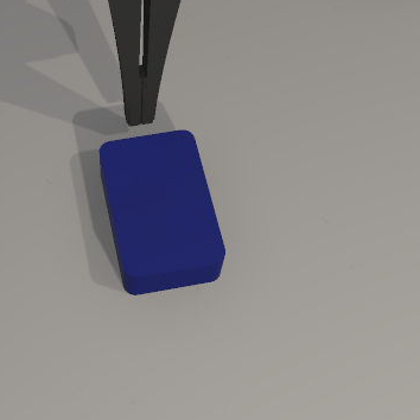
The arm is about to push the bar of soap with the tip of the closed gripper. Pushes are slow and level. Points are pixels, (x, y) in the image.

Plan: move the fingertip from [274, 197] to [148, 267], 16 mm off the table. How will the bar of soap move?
It slides, and turns clockwise by about 45° (seen from above).

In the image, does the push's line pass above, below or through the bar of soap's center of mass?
Below it

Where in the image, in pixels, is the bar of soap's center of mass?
[159, 210]

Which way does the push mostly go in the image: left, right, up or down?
left
